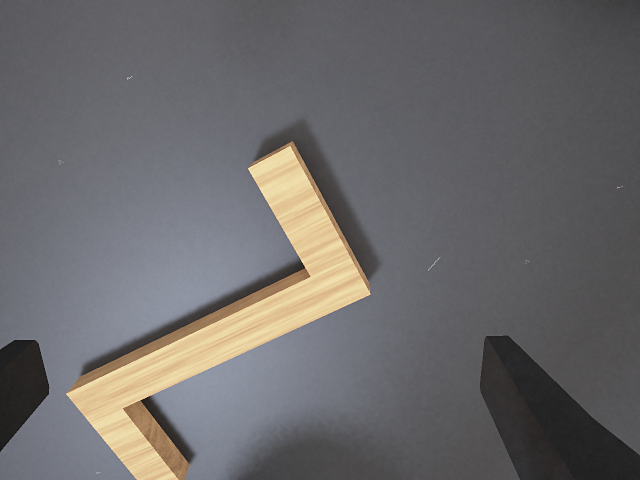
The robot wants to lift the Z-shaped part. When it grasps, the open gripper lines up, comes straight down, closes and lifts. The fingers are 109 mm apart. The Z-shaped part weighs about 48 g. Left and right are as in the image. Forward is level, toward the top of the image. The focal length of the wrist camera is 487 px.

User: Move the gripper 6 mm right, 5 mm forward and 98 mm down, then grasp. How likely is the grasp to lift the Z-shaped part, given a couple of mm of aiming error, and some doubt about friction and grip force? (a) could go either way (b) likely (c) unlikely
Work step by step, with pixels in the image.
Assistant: Open fingertips: (180, 227) and (431, 223)
Their height above the table: 17 mm
Way in: clear.
Between the pads: nothing. They close 2 mm short of it.
Answer: c

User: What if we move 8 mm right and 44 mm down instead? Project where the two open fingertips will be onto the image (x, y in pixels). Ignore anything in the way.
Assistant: (139, 290) and (466, 286)
